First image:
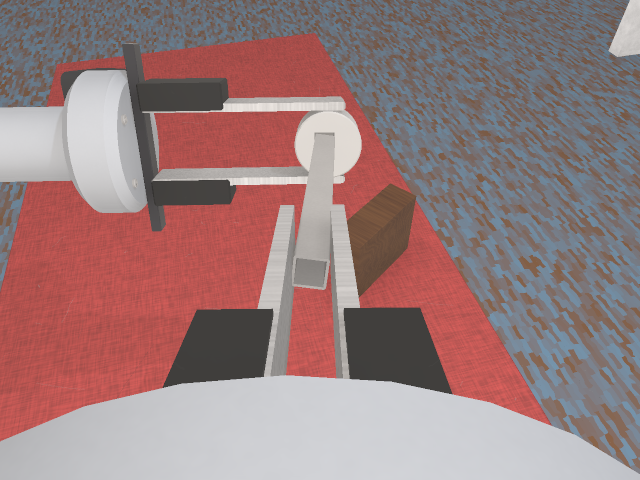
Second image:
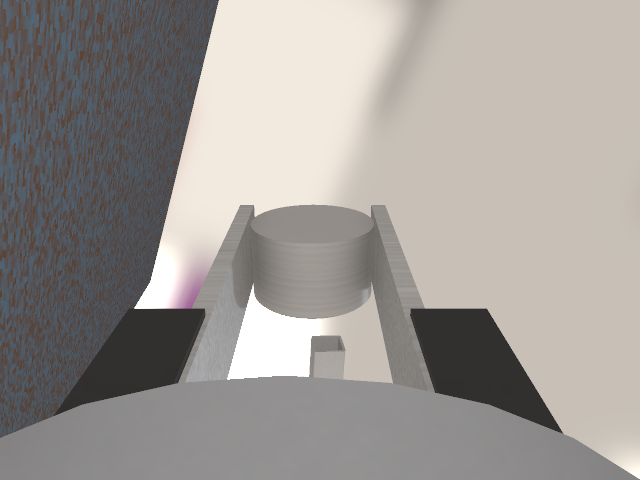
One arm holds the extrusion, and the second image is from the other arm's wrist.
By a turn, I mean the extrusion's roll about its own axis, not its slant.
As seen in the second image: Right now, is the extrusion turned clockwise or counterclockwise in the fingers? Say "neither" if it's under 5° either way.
Counterclockwise
